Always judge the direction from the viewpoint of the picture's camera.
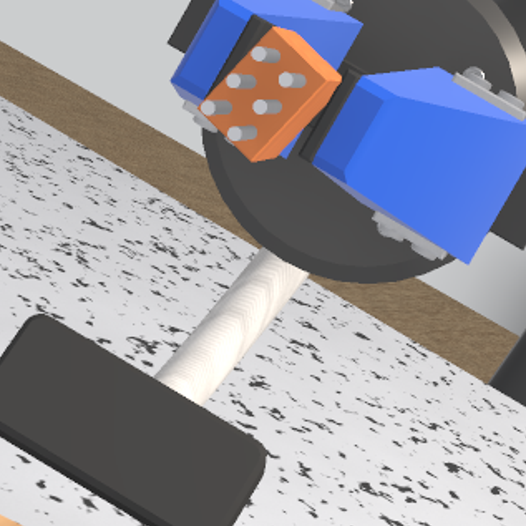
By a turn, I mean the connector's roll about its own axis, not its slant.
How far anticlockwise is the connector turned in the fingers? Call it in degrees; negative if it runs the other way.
-14

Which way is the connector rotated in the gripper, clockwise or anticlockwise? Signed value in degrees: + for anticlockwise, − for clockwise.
-14
